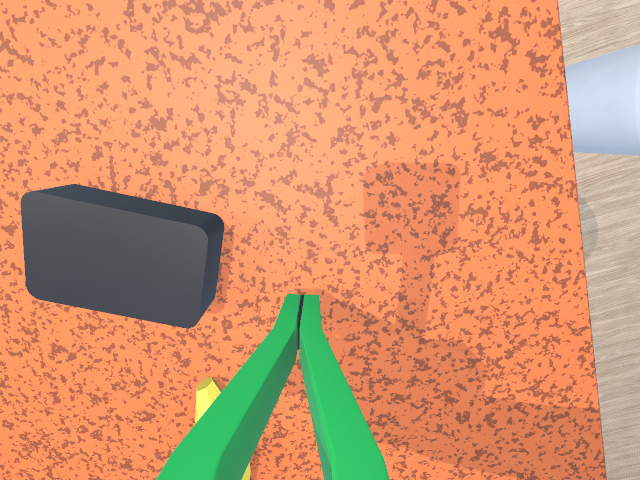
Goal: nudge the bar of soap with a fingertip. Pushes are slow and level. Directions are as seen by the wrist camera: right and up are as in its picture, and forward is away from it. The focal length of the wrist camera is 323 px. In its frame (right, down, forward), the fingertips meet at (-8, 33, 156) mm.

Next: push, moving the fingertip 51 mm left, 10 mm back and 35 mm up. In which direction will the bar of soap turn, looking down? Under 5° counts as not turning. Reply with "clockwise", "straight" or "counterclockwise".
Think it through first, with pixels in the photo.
The push goes from (302, 309) to (189, 236).
In the photo, it goes mostly left.
The center of mass is at (129, 255).
The push's line passes above the center of mass.
Pushing left, above the center of mass, turns it counterclockwise.
Answer: counterclockwise

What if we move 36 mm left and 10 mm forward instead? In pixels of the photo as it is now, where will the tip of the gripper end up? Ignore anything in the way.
(233, 304)
